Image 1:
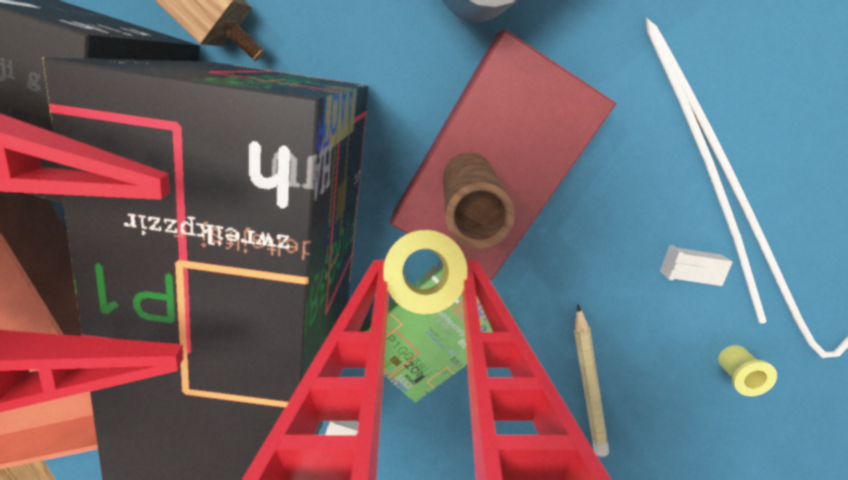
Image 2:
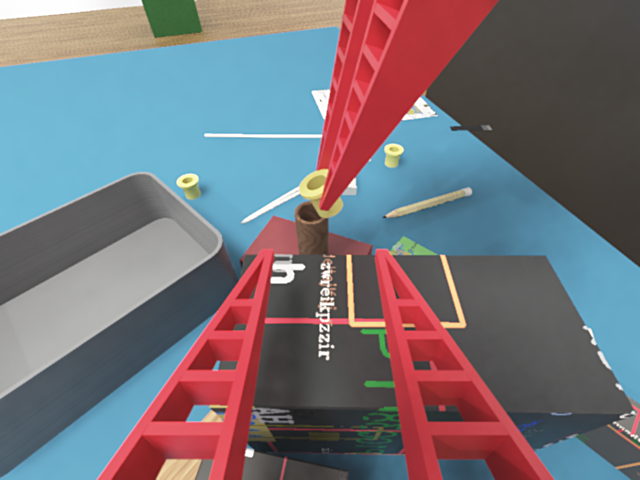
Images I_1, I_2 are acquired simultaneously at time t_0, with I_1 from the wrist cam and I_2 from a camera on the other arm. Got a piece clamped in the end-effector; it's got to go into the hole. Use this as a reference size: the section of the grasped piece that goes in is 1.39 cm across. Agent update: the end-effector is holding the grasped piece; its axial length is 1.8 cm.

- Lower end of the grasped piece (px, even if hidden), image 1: (423, 268)
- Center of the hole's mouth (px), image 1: (480, 216)
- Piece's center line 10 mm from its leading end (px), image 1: (424, 270)
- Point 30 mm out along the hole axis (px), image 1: (492, 256)
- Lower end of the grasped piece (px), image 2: (330, 207)
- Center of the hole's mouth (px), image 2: (311, 212)
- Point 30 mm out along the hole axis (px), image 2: (308, 170)
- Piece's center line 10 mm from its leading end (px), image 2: (322, 194)
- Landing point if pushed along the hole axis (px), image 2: (330, 230)
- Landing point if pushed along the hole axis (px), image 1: (424, 245)

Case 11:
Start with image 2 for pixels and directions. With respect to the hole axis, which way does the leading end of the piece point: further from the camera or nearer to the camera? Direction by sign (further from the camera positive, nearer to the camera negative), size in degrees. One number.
-1

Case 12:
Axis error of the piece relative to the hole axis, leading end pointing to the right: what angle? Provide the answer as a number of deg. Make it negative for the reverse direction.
22

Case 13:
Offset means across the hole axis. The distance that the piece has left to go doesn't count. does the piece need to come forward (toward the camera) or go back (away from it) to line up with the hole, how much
back, 15.2 mm

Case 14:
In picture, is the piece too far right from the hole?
Yes

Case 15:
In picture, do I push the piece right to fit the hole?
No
